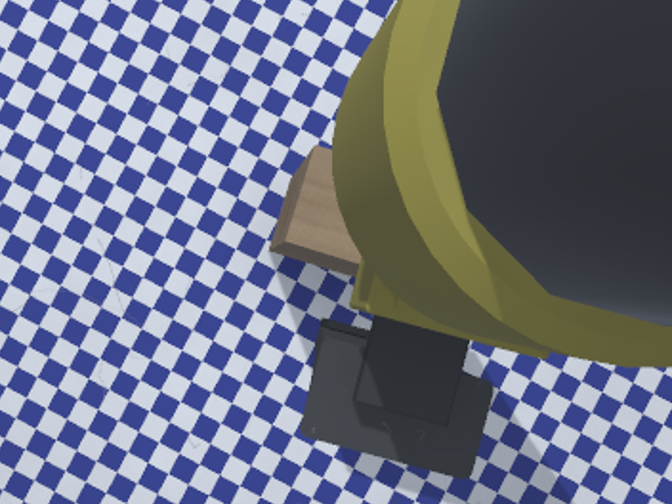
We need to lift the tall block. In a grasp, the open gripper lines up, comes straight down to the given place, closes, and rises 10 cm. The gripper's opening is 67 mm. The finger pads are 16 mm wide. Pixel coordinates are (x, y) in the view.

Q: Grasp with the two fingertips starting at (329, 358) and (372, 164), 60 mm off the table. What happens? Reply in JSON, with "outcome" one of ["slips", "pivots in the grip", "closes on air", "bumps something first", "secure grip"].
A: {"outcome": "secure grip"}
